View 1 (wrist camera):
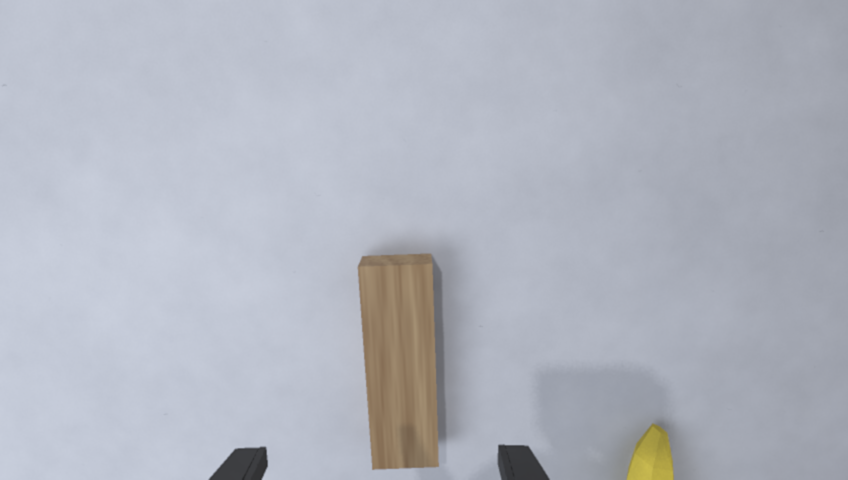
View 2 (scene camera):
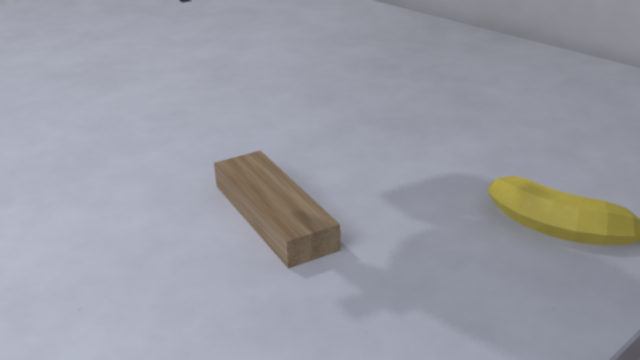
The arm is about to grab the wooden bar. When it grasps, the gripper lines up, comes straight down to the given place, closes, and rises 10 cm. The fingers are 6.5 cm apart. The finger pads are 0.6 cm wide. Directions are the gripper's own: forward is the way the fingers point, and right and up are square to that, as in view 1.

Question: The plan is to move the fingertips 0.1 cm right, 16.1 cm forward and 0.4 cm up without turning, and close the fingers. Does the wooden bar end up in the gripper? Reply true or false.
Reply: true

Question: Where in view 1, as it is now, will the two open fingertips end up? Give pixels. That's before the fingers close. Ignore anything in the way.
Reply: [351, 271] and [455, 270]

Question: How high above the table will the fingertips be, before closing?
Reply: 0.5 cm
